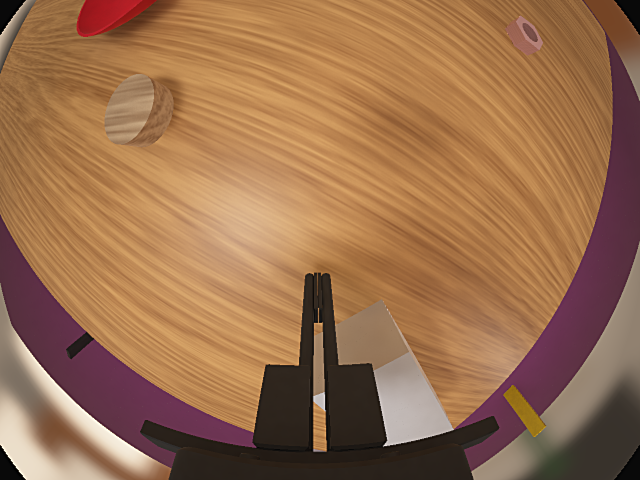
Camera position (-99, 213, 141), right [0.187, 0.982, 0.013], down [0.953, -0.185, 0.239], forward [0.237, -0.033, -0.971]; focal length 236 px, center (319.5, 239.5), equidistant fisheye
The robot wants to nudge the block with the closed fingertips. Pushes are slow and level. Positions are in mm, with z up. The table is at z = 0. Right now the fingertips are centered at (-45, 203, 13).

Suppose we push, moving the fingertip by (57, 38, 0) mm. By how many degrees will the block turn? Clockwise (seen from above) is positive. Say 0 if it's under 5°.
9

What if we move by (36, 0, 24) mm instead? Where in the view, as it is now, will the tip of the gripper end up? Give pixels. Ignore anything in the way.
(330, 352)

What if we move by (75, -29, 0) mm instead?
(299, 374)

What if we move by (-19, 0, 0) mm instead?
(311, 249)

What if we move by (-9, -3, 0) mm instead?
(309, 265)

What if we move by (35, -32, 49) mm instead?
(267, 389)
